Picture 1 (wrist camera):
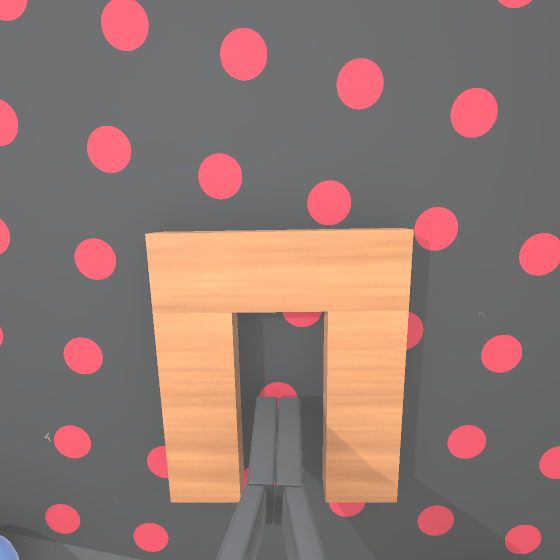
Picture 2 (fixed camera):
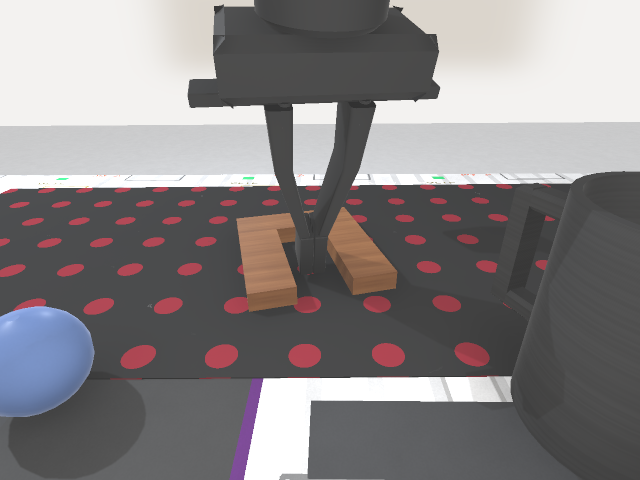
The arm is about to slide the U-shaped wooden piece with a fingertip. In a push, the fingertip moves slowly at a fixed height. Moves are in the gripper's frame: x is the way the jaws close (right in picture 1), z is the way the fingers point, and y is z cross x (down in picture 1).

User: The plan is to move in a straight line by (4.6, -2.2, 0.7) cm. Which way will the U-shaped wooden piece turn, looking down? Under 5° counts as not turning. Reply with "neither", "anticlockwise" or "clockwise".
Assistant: anticlockwise

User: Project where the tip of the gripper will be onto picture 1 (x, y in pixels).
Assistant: (401, 366)

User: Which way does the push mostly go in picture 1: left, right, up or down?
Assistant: right
